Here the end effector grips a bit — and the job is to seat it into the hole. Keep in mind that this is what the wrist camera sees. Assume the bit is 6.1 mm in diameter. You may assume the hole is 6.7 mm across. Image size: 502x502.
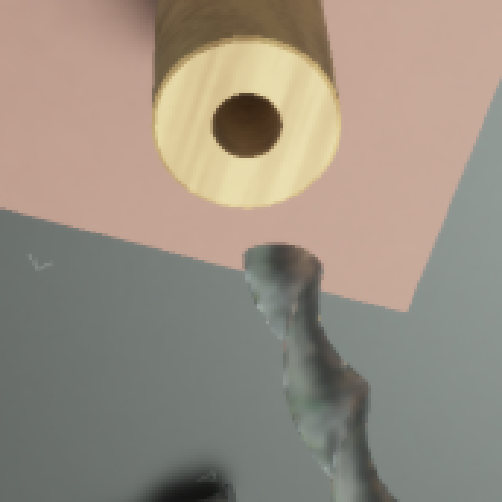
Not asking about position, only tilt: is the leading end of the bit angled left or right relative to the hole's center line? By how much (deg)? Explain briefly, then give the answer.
Leading end at (279, 257)
20 mm back along its center line: (336, 419)
If it were straight, that would be at (291, 391)
The difference has a component of 44.0 px right
At about 14.12 px/mm, that's 44.0 / 14.12 = 3.1 mm
Its rear end leans asin(3.1 / 20) = 9° that way, so its leading end points left
=> 9° left

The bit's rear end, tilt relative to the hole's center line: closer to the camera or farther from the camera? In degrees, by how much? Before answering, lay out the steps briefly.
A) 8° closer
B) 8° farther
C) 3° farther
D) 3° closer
Leading end at (279, 257)
20 mm back along its center line: (336, 419)
If it were straight, that would be at (291, 391)
The difference has a component of 34.9 px farther from the camera
At about 11.84 px/mm, that's 34.9 / 11.84 = 2.9 mm
Its rear end leans asin(2.9 / 20) = 8° that way, so its leading end points closer to the camera
=> B

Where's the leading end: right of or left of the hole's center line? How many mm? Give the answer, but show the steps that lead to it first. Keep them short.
Leading end at (279, 257), hole at (247, 125)
Gap along the axis ≈ 30.7 mm
Pushed straight in, it lands at (266, 102)
Its miss has a component of 20.8 px right
Scale that way ≈ 10.75 px/mm
Offset = 20.8 / 10.75 = 1.9 mm
=> 1.9 mm right

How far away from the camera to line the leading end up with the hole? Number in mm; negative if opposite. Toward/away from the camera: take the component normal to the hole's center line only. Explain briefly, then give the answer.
Leading end at (279, 257), hole at (247, 125)
Gap along the axis ≈ 30.7 mm
Pushed straight in, it lands at (266, 102)
Its miss has a component of 22.2 px closer to the camera
Scale that way ≈ 9.74 px/mm
Offset = 22.2 / 9.74 = 2.3 mm
=> 2.3

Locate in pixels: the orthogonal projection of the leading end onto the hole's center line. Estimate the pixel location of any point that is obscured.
(257, 284)

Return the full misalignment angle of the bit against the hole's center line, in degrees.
12
